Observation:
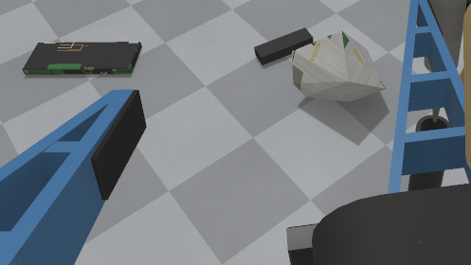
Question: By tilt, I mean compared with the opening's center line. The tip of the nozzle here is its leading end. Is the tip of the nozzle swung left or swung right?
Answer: It's swung right.
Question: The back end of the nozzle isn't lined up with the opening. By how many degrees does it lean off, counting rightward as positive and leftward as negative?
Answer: -2°
